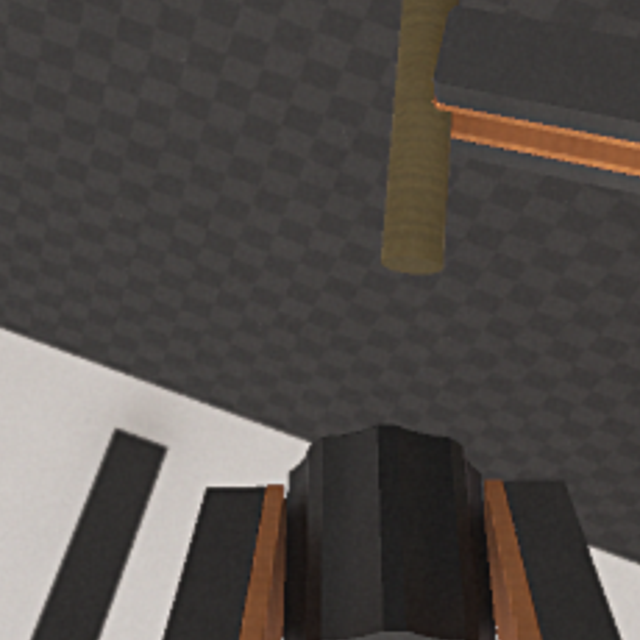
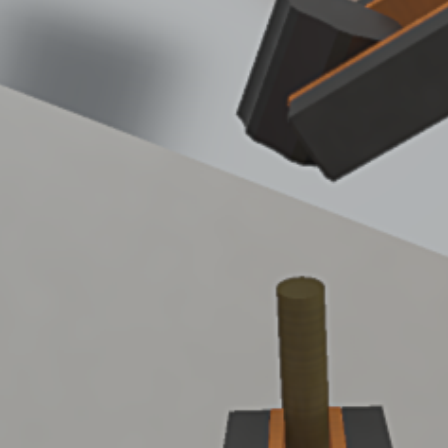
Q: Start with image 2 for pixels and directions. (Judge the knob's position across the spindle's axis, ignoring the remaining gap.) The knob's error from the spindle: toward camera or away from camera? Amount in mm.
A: Away from camera, 1.4 mm.

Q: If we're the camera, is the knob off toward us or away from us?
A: away from us

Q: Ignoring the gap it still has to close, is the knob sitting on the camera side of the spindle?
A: No

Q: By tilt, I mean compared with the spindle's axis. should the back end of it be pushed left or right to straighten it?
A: left

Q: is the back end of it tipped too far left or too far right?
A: right

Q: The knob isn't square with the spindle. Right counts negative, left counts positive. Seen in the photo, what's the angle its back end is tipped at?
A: -21.4°

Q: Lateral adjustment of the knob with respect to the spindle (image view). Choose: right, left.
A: Left

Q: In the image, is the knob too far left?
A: No

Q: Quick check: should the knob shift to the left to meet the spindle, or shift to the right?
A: It should shift to the left.

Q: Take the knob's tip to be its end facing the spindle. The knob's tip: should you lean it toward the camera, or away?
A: toward

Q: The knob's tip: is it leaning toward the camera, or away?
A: away
